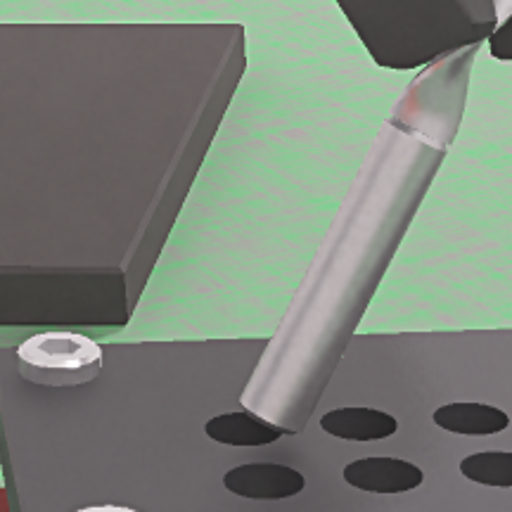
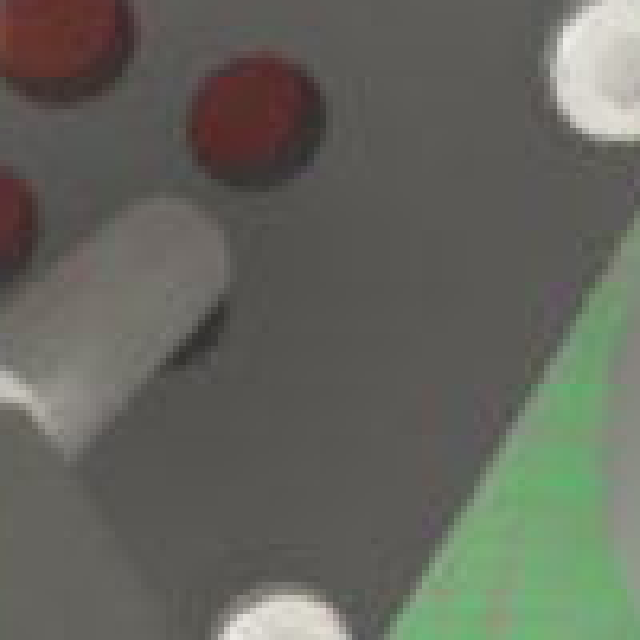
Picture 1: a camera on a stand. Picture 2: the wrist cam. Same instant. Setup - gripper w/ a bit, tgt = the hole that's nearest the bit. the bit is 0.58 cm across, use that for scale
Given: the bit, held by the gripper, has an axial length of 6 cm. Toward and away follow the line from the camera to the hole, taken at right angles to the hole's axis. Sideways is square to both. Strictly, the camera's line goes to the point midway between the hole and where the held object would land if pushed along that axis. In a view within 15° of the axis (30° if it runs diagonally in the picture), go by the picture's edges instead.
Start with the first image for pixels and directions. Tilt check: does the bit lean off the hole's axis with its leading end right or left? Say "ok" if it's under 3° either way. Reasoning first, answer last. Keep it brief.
Leading end at (268, 421)
30 mm back along its center line: (438, 93)
If it were straight, that would be at (285, 69)
The difference has a component of 156.4 px right
At about 12.69 px/mm, that's 156.4 / 12.69 = 12.3 mm
Its tail end leans asin(12.3 / 30) = 24° that way, so its leading end points left
Final answer: left
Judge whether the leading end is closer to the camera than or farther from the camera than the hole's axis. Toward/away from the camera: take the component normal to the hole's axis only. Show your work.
The first image: leading end at (268, 421), hole at (244, 429)
The second image: leading end at (170, 257), hole at (159, 308)
Let g be the gap along the axis, d the offset away from the first image's camera, and s the offset to the right in the first image
s ≈ 1.9 mm
In the first image it looks 0.7 mm out along the axis: 0.9 g + 0.43 d = 0.7
In the second image it looks 1.5 mm across the axis (right is positive): -0.9 d - 0.43 s = 1.5
Solving: g = 2.0 mm, d = -2.6 mm
Final answer: closer
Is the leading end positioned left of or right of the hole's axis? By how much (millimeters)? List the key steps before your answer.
Leading end at (268, 421), hole at (244, 429)
Gap along the axis ≈ 2.0 mm
Pushed straight in, it lands at (267, 443)
Its miss has a component of 23.6 px right
Scale that way ≈ 12.32 px/mm
Offset = 23.6 / 12.32 = 1.9 mm
Final answer: right, 1.9 mm
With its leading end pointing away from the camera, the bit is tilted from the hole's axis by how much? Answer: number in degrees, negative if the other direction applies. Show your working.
If it were straight, the bit would be seen about 65° from end-on
It's seen about 78° from end-on
Its tail end leans 78 - 65 = 13° farther from the camera, so its leading end points closer to the camera
Final answer: -13
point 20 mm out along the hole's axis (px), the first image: (254, 201)
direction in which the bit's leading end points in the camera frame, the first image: [-0.46, 0.88, 0.06]
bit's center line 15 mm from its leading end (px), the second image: (70, 351)
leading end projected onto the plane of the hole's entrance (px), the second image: (161, 241)
